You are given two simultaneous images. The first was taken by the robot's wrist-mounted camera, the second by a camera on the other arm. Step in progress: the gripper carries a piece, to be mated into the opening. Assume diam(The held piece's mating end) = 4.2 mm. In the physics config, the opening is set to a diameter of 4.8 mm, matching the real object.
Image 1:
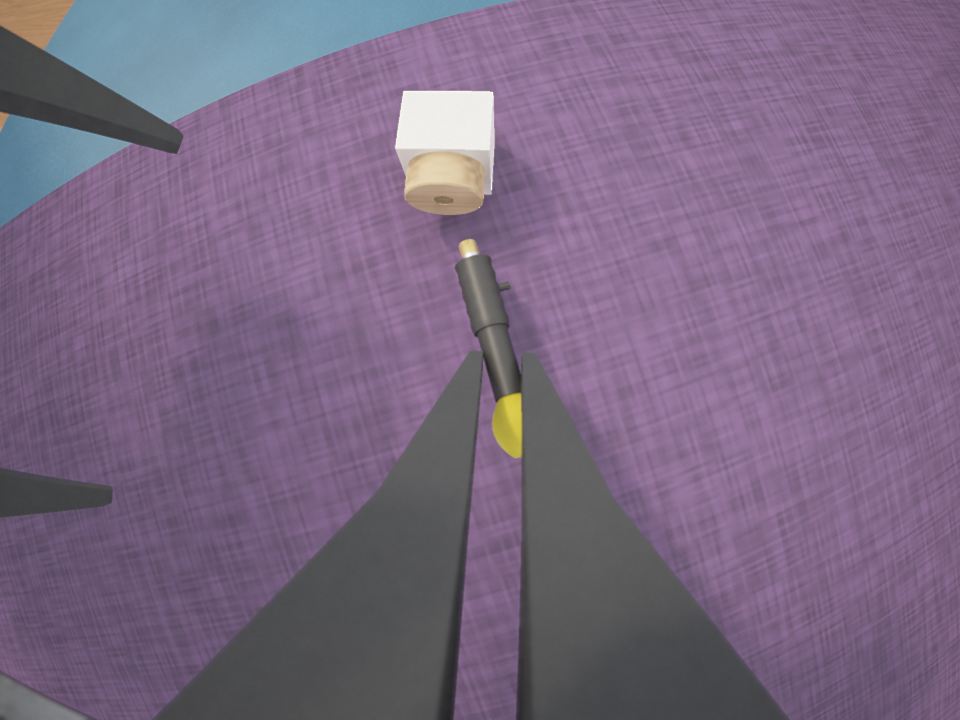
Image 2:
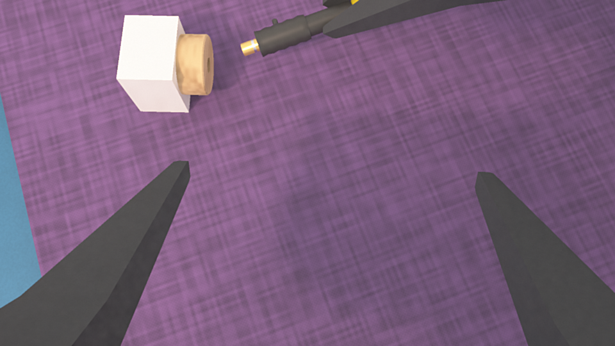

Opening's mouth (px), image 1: (443, 200)
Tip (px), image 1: (467, 243)
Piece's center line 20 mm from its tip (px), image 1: (489, 321)
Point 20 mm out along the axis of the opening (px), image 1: (436, 281)
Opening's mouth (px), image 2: (208, 65)
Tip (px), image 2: (242, 50)
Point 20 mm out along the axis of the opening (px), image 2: (271, 66)
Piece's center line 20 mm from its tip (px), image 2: (301, 28)
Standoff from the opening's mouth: 10 mm
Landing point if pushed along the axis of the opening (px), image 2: (210, 49)
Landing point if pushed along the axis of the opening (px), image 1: (470, 203)
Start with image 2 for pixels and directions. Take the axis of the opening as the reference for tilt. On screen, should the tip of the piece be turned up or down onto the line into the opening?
up
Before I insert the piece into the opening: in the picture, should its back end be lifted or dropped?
Dropped
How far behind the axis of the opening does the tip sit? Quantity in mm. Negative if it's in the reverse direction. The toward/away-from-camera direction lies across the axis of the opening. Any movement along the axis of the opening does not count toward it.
4
